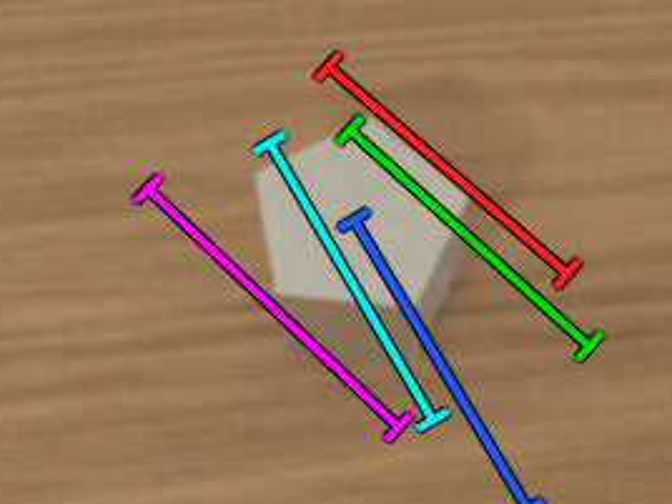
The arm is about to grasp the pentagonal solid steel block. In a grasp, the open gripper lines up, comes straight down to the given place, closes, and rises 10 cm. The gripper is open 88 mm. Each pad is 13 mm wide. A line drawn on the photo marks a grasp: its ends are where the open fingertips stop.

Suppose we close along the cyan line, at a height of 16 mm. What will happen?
It's held firmly, and lifts cleanly.
